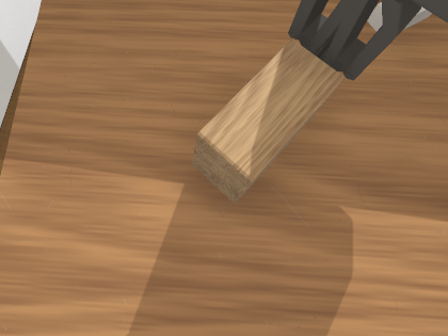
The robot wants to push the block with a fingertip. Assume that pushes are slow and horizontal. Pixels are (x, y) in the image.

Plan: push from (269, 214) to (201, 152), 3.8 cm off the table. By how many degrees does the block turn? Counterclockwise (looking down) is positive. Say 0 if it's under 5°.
-40
